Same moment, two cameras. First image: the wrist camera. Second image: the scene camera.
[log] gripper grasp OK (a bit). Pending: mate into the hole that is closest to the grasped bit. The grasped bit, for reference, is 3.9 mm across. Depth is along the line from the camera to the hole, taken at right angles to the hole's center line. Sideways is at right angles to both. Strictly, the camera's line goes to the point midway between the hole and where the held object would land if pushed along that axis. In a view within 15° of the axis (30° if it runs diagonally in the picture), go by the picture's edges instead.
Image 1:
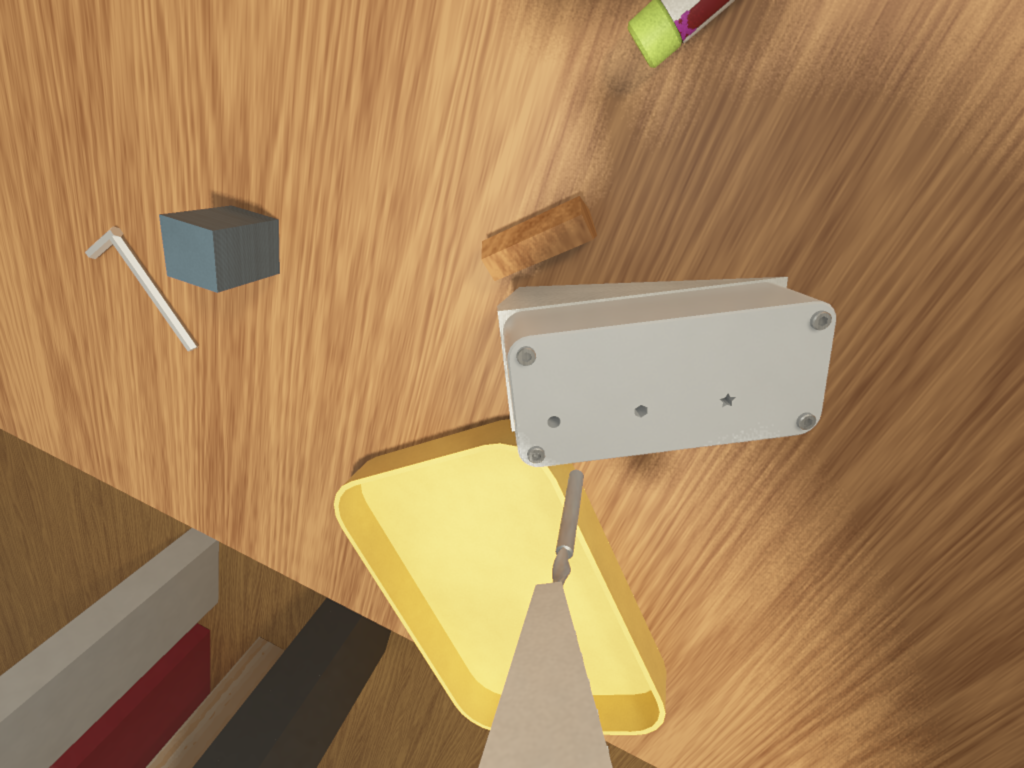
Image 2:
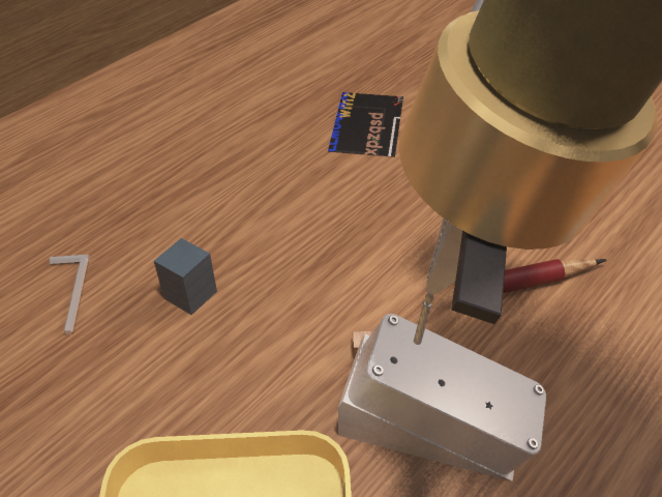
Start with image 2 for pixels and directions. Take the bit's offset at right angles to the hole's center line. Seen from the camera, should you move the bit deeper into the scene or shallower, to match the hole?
Deeper
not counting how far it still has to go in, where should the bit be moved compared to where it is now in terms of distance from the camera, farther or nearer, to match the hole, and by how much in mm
farther, 2.1 mm
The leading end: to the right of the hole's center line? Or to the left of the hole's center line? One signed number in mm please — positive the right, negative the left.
3.1
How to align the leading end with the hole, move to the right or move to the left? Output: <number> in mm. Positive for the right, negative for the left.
-3.1
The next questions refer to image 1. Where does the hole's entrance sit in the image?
(553, 422)
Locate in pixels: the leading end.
(576, 475)
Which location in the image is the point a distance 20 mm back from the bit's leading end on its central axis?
(568, 526)
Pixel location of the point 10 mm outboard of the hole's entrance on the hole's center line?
(558, 438)
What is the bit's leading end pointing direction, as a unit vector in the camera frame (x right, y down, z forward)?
[0.21, -0.41, 0.89]
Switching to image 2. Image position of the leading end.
(417, 341)
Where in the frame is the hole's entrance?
(393, 360)
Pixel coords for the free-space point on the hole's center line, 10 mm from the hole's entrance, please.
(401, 350)
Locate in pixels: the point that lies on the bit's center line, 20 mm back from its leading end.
(424, 315)
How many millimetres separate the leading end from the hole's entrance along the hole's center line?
25.0 mm
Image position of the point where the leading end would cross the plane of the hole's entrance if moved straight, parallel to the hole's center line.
(396, 366)
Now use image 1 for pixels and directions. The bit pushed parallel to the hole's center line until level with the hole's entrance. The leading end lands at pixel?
(561, 429)
